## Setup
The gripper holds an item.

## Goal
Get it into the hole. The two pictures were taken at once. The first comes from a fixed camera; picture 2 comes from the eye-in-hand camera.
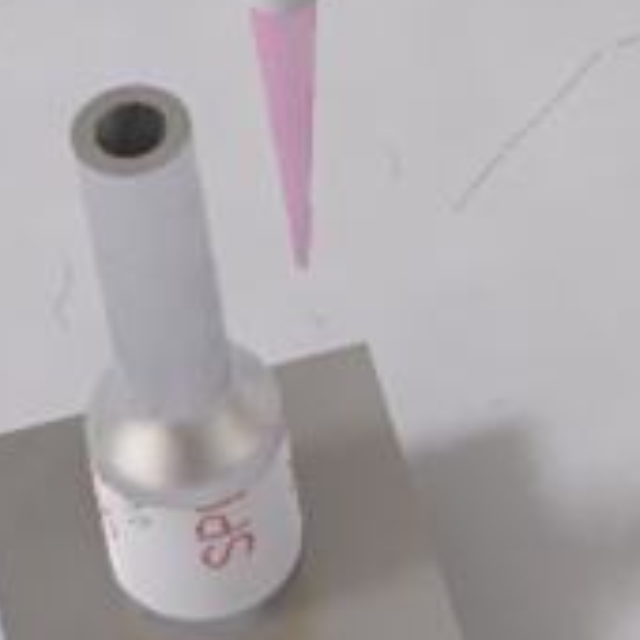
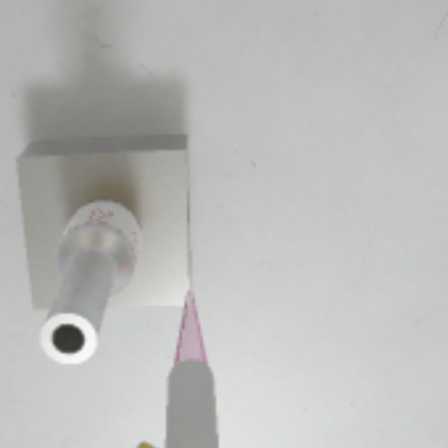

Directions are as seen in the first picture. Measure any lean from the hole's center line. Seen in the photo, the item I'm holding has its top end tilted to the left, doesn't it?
No

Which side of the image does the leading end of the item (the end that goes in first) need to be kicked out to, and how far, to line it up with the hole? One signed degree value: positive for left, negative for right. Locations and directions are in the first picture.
-2°
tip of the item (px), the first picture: (302, 263)
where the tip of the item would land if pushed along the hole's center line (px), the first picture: (307, 296)
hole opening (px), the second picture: (68, 339)

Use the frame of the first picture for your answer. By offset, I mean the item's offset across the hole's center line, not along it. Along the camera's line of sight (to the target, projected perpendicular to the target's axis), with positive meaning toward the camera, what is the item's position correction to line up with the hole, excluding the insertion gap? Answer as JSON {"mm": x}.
{"mm": -32}

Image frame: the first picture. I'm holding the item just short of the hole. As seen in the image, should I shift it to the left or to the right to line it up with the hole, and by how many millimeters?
To the left, 18 mm

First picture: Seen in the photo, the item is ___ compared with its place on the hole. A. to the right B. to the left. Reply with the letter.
A
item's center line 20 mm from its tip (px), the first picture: (294, 154)
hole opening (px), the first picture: (130, 130)
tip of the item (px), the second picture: (189, 293)
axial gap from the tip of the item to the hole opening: 6 mm
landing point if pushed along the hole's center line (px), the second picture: (190, 283)
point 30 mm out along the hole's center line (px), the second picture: (50, 394)
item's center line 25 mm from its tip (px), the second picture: (190, 332)

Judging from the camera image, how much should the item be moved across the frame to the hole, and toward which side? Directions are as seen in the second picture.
28 mm toward the left

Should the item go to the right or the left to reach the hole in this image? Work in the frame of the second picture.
The left

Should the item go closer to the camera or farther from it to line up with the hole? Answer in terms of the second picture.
Farther

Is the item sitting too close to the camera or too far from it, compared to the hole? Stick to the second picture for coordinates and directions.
Too close

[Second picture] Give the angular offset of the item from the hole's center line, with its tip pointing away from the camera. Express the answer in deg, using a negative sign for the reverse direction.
+3

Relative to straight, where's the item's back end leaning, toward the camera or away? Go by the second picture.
It's leaning toward the camera.
